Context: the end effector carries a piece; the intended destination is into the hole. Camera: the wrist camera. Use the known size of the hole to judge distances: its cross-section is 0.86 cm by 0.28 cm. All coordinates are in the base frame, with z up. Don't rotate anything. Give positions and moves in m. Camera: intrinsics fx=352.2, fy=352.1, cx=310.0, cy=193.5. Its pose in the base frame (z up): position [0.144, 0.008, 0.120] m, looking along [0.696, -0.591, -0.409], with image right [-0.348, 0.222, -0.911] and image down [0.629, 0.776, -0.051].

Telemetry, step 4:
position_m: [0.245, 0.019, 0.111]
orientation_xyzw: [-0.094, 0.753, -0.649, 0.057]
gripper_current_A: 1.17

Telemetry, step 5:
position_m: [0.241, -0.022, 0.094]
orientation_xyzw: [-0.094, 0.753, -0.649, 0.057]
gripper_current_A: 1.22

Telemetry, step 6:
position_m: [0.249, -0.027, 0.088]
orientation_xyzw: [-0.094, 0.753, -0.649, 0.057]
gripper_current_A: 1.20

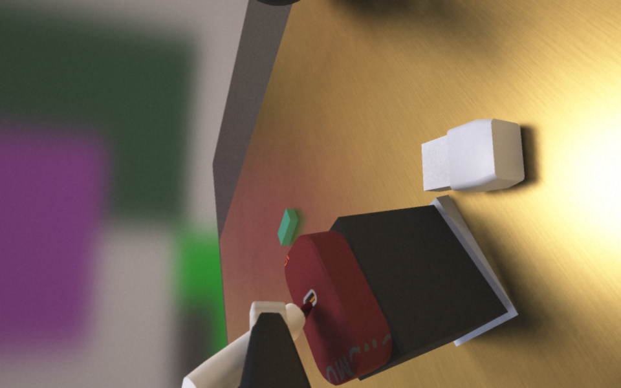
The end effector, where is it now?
[0.249, -0.027, 0.088]
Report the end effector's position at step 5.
[0.241, -0.022, 0.094]
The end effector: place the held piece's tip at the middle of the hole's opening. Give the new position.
[0.249, -0.030, 0.086]
